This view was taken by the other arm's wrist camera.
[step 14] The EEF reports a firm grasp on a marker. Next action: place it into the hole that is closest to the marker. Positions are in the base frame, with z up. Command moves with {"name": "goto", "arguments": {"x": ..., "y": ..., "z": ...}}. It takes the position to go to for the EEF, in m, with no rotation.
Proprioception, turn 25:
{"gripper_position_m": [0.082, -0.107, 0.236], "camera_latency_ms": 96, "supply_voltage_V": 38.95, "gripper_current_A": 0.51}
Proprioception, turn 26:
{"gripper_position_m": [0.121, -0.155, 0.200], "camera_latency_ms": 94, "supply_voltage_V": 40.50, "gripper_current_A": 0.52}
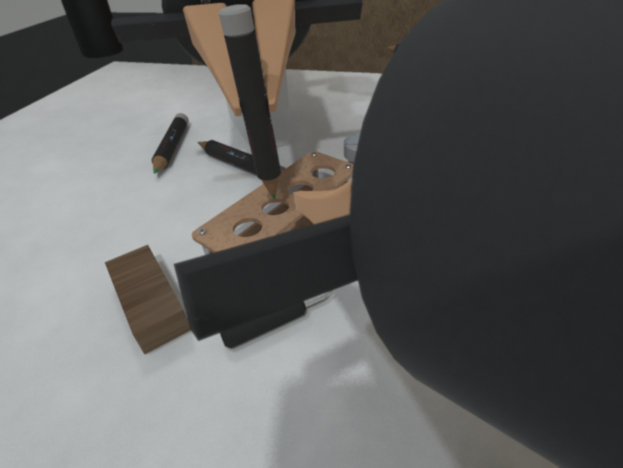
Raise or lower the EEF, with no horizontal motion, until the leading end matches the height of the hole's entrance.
{"name": "goto", "arguments": {"x": 0.121, "y": -0.155, "z": 0.192}}

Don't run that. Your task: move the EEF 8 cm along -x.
{"name": "goto", "arguments": {"x": 0.041, "y": -0.155, "z": 0.200}}
